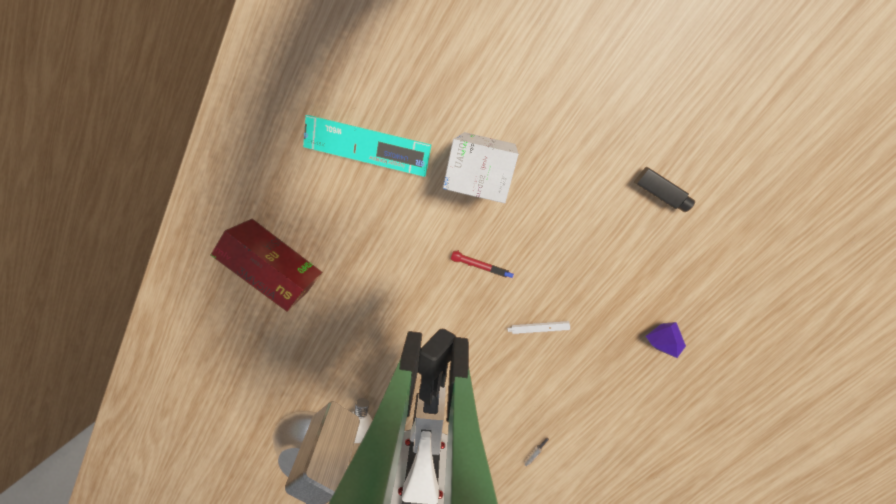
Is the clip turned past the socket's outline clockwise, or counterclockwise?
clockwise
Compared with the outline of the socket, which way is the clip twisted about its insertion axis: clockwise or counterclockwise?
It's twisted clockwise.
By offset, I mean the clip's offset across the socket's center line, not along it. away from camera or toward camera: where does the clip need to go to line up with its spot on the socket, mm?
away from camera, 8.7 mm
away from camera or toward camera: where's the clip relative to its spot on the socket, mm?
toward camera, 8.7 mm
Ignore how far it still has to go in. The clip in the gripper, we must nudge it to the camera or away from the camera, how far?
Away from the camera, 8.7 mm.
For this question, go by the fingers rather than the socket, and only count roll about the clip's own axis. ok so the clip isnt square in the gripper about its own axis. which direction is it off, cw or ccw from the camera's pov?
cw
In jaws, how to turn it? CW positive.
-29°
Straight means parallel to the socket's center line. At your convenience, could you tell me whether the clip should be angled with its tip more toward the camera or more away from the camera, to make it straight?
Toward
